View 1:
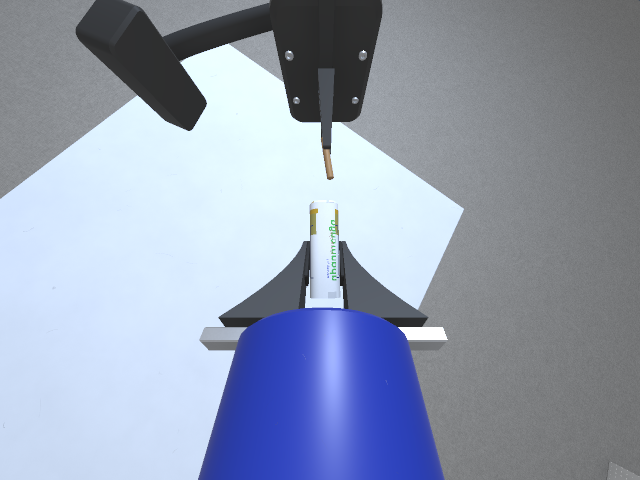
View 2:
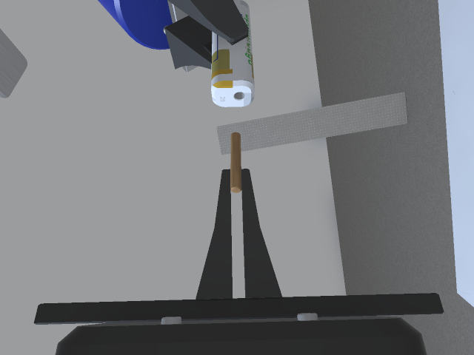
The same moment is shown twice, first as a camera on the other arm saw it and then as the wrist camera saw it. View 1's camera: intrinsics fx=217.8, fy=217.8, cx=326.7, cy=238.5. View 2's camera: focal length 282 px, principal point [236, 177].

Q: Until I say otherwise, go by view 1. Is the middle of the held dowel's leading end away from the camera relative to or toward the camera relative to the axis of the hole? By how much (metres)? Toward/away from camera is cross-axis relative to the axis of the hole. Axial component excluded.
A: toward, 0.0022 m
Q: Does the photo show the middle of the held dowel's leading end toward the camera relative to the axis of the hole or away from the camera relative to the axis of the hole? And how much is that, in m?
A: toward, 0.0022 m
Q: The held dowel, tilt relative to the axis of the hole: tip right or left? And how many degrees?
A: right, 8 degrees
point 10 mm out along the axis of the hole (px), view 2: [240, 114]
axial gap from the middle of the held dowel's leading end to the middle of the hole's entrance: 0.0171 m
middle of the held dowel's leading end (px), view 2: [235, 134]
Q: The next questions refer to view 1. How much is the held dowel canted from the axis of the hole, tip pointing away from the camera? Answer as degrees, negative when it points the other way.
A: 1
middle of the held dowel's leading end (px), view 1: [330, 178]
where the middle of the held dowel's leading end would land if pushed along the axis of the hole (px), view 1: [331, 204]
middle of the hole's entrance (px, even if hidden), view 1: [323, 206]
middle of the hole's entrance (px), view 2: [239, 96]
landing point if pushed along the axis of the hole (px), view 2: [234, 103]
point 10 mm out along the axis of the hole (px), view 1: [323, 190]
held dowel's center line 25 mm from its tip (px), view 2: [236, 184]
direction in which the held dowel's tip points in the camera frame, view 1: [0.15, 0.98, -0.15]
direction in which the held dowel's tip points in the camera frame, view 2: [-0.01, -0.84, 0.54]
